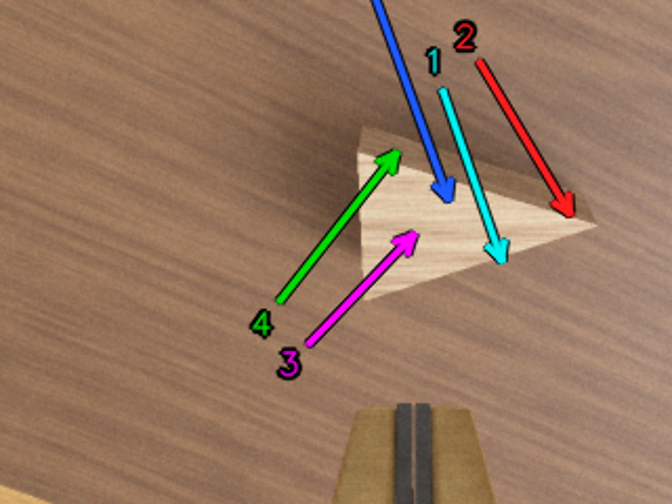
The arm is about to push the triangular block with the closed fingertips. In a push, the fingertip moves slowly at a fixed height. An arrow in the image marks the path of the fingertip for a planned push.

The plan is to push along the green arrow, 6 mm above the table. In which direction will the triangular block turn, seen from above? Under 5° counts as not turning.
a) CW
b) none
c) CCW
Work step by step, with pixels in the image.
The push goes from [280, 300] to [396, 153].
In the image, it goes mostly up.
The center of mass is at [439, 210]. Projected to the push's height, it's at [438, 201].
The push's line passes left of the center of mass.
Pushing up, left of the center of mass, turns it clockwise.
Answer: a
